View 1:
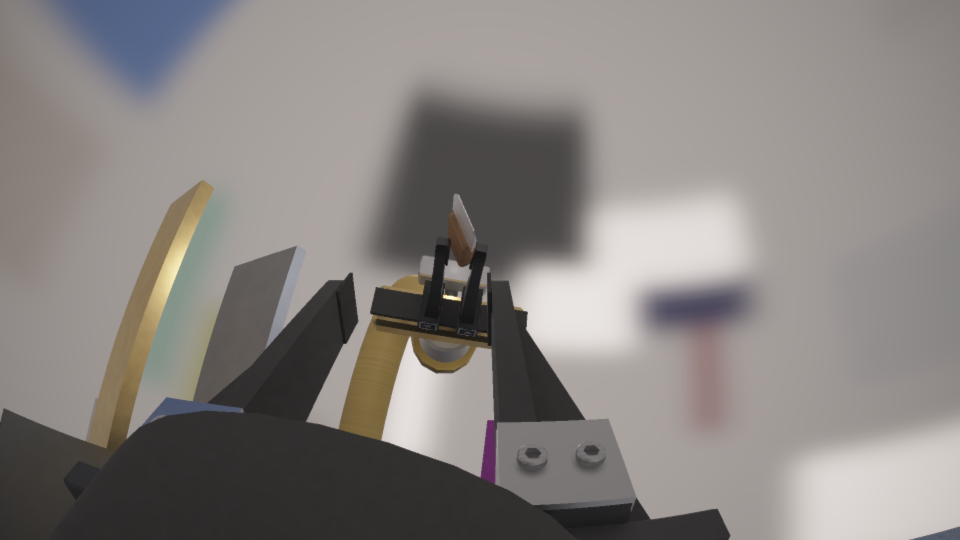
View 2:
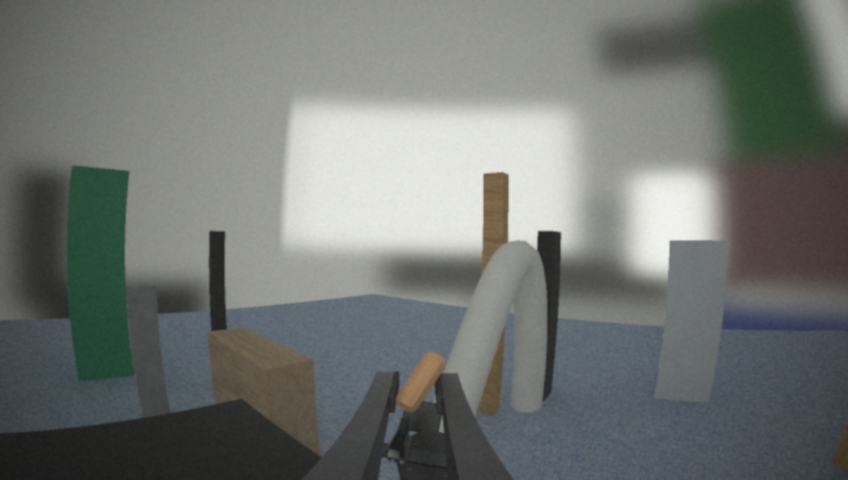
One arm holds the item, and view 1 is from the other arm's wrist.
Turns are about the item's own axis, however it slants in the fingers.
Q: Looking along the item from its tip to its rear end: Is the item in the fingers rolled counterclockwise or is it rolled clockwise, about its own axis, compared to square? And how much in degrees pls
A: counterclockwise, 32°
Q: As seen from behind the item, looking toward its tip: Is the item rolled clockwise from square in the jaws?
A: yes
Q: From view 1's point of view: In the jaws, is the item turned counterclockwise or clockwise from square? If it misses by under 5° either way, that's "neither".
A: counterclockwise
